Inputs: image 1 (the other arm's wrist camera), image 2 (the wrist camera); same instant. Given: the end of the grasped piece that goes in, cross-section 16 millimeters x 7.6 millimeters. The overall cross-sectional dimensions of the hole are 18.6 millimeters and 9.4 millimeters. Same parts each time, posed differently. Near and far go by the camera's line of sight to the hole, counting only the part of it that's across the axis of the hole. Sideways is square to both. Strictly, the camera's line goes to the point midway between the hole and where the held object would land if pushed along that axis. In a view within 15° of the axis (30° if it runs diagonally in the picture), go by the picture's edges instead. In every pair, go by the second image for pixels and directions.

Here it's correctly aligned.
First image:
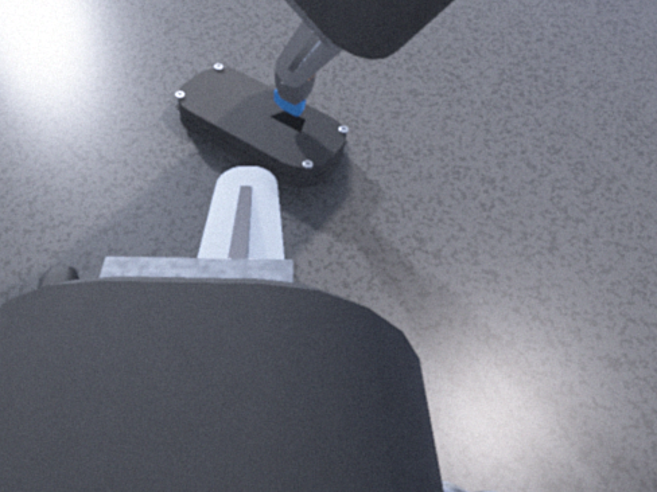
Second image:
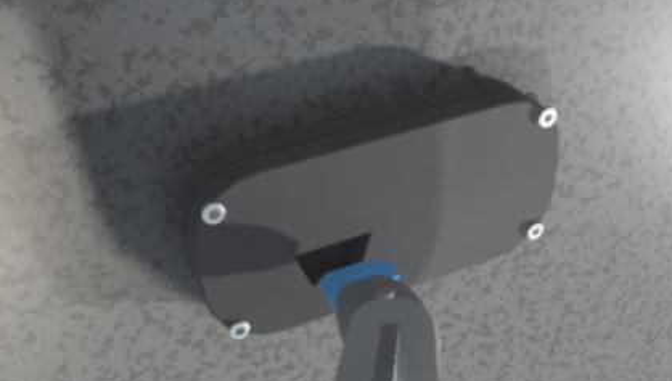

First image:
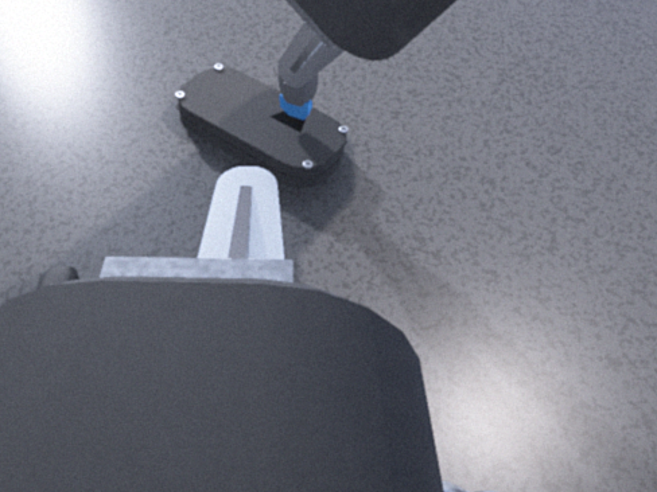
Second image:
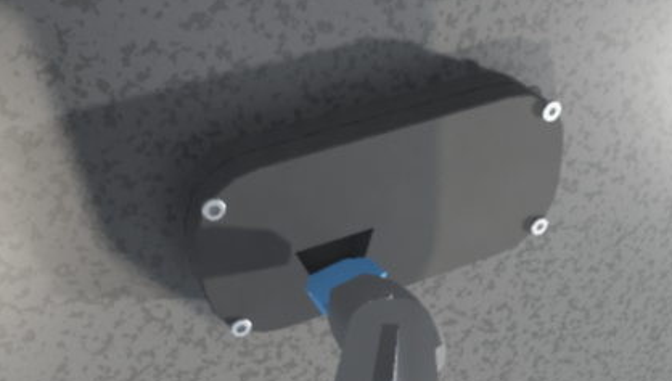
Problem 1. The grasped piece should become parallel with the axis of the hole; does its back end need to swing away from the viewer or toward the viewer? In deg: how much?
10° toward

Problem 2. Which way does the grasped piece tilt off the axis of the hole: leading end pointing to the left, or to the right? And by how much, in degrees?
8° left

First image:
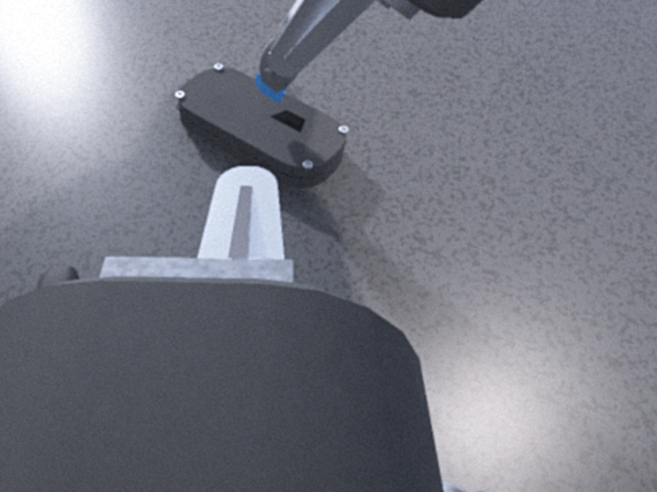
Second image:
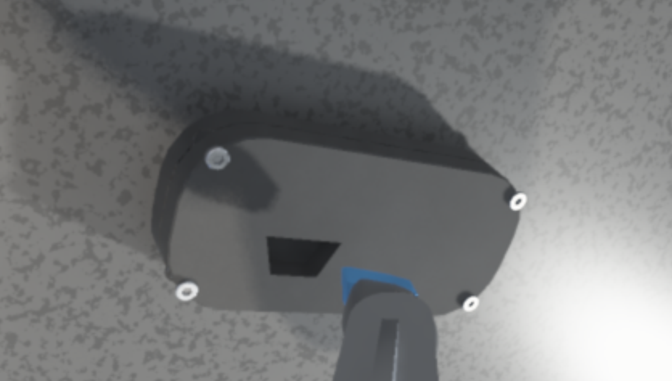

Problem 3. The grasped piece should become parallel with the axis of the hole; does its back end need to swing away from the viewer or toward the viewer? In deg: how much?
9° away

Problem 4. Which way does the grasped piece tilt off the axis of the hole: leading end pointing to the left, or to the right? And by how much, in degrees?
8° right

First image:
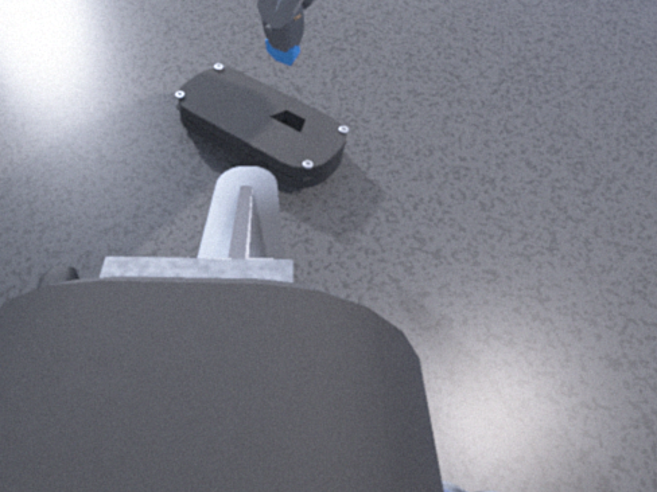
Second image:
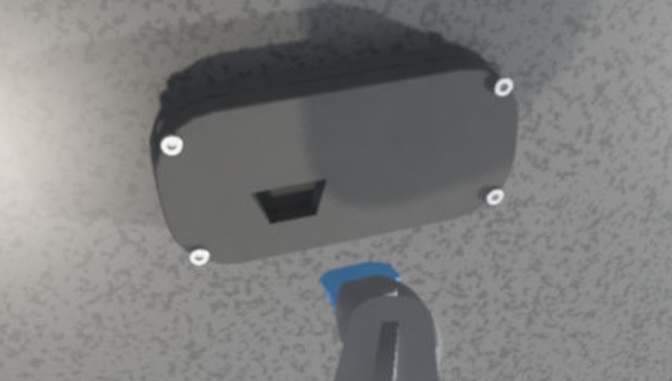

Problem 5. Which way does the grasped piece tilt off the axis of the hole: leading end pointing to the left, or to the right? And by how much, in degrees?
9° left

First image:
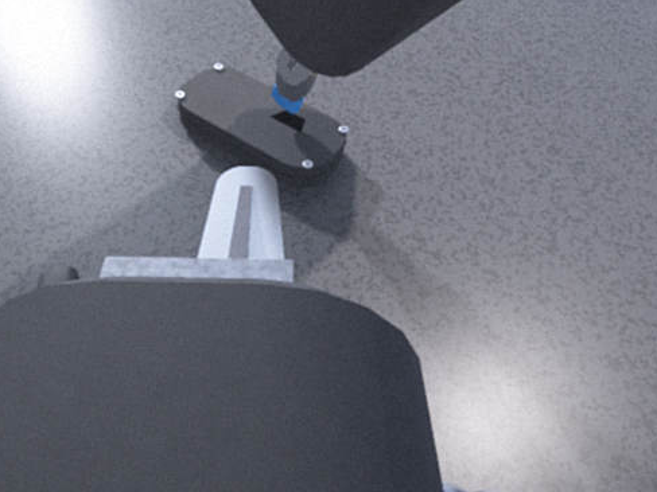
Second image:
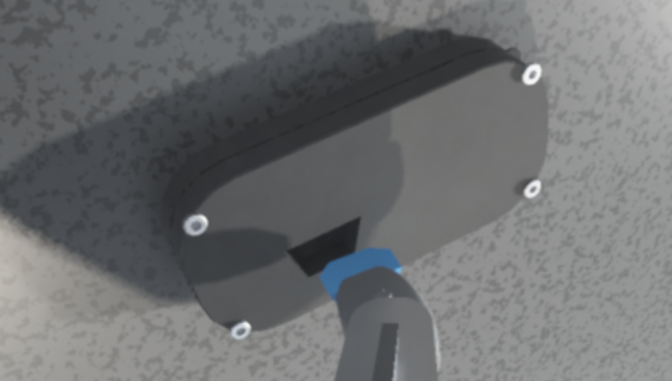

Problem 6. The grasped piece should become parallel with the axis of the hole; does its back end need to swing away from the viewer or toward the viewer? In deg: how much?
3° toward

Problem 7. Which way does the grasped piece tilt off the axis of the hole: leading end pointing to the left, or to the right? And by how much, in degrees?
7° right

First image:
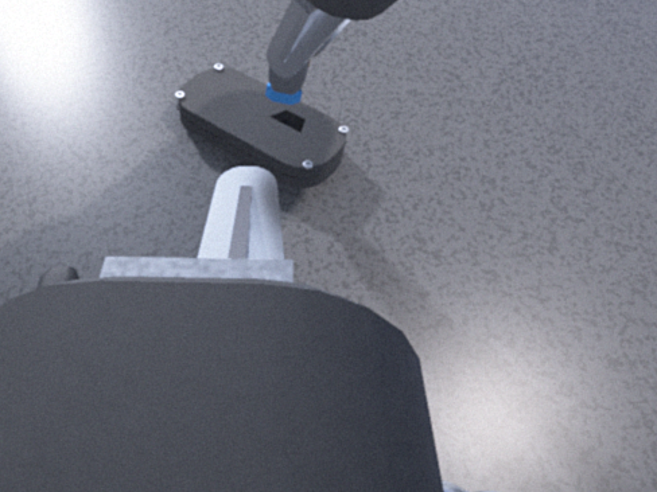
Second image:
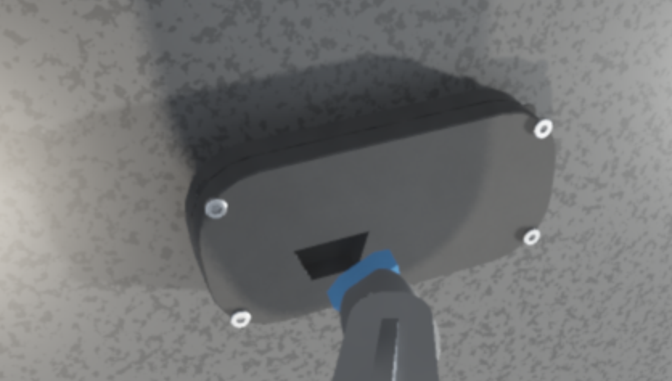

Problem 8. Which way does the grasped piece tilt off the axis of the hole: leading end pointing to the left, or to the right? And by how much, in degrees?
4° right
